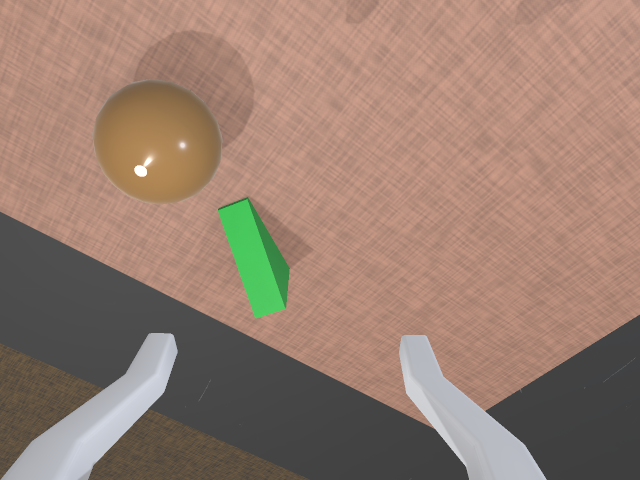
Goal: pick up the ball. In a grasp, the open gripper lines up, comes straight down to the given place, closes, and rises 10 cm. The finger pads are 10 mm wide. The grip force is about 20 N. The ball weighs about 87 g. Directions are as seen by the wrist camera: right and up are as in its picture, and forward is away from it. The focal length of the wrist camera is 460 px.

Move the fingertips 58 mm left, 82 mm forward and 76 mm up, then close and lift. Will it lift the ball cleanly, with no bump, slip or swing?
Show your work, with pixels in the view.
Open fingertips: (112, 156) and (257, 157)
Their height above the table: 51 mm
Way in: a finger hits the ball at (106, 165).
Answer: No

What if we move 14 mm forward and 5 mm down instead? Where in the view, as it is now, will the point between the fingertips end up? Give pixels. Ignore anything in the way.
(290, 348)

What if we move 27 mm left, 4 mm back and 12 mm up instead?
(200, 309)

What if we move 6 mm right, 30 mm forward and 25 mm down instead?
(309, 392)

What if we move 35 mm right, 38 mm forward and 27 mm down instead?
(380, 388)

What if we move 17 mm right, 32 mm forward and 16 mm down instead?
(335, 366)

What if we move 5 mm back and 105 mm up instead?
(286, 14)

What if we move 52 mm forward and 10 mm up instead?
(296, 293)

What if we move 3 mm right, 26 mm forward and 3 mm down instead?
(300, 338)
